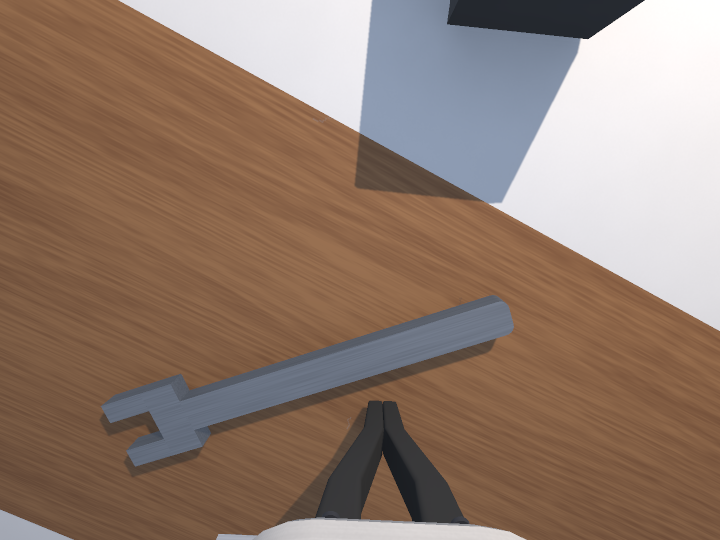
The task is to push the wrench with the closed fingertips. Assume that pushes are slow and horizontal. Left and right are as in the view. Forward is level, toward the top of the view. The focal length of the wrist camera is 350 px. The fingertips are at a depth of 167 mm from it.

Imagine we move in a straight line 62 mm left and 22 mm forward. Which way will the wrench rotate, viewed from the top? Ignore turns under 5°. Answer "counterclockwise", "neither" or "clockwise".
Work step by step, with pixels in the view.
The push goes from [381, 414] to [250, 371].
In the view, it goes mostly left.
The center of mass is at [287, 380].
The push's line passes through the center of mass.
Pushing left, through the center of mass, slides it with almost no turn.
Answer: neither
